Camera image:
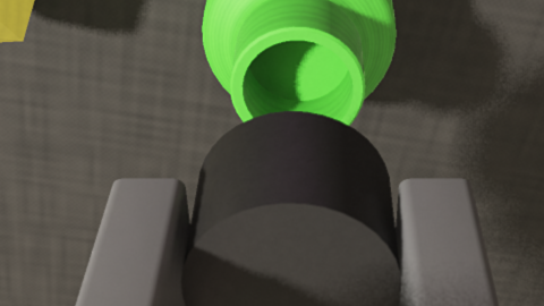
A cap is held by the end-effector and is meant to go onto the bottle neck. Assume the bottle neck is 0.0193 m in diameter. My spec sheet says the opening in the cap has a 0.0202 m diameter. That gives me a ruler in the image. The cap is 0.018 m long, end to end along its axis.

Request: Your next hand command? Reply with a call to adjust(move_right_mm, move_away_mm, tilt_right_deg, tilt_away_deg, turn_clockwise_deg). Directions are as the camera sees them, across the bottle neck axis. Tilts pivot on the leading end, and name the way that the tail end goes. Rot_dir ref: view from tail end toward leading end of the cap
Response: adjust(0.0, -0.3, 0, 0, 0)
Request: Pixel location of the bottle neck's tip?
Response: [297, 91]
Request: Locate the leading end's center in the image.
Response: [294, 193]
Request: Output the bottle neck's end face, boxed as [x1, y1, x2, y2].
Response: [230, 28, 365, 147]
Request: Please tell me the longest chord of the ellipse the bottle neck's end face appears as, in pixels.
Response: 135 px
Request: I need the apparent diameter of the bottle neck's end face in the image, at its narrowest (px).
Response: 119 px
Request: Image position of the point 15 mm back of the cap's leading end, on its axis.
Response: [292, 274]
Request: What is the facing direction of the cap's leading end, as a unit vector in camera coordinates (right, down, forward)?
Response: [0.00, -0.65, 0.76]
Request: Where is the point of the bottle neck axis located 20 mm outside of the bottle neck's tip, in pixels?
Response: [295, 172]
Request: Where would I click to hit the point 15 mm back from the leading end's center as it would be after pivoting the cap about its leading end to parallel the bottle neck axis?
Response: [292, 275]
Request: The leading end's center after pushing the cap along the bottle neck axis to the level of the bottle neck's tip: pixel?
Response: [297, 92]
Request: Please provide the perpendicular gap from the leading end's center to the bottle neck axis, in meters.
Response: 0.0003 m
